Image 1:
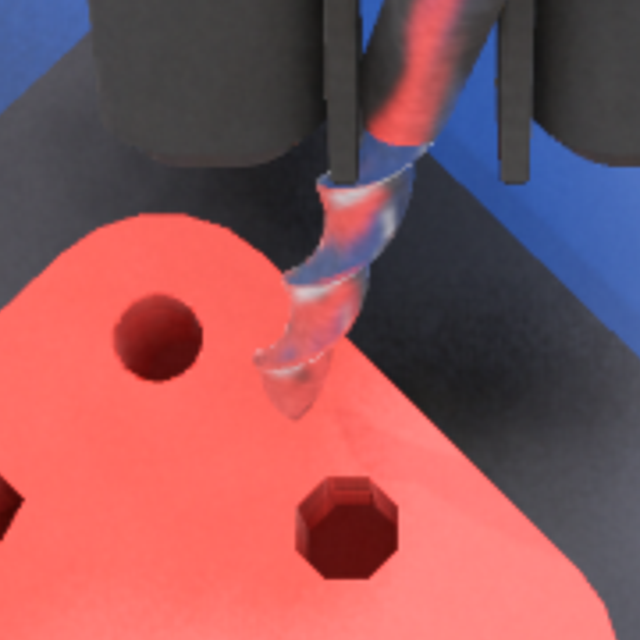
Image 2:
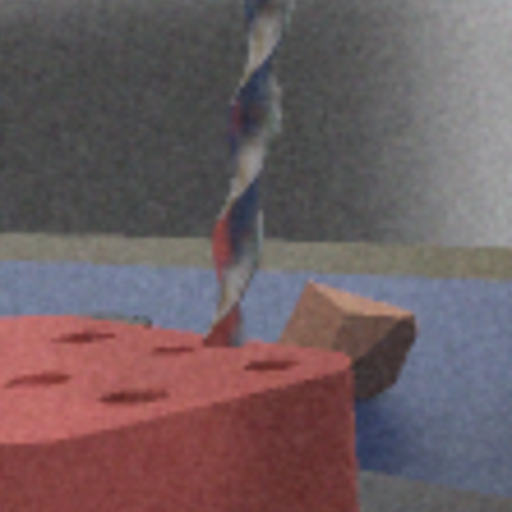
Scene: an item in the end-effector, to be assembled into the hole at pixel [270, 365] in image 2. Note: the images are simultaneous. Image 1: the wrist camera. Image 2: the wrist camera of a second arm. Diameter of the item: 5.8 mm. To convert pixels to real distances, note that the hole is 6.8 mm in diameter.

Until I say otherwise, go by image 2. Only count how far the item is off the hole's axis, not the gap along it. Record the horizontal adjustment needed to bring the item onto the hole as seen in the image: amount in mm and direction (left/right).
5.2 mm right
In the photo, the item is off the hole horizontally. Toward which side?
The left side
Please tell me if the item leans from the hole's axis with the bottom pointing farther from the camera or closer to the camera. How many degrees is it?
farther, 13°
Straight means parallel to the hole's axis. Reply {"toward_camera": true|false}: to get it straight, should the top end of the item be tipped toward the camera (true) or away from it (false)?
{"toward_camera": false}
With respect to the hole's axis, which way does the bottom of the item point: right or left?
left
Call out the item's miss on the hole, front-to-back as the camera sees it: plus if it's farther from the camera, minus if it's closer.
-9.5 mm
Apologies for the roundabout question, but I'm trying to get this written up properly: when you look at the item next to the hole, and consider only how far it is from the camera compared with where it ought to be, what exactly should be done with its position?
Move it farther from the camera
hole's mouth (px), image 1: (158, 337)
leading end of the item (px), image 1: (281, 387)
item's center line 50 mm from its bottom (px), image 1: (420, 55)
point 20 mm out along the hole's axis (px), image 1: (122, 284)
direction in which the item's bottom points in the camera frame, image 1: [-0.21, 0.36, 0.91]
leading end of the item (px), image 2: (223, 343)
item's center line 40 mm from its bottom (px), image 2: (268, 3)
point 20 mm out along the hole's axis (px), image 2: (258, 199)
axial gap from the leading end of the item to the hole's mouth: 4.7 mm
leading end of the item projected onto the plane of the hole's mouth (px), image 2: (226, 384)
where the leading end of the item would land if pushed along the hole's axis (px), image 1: (285, 396)
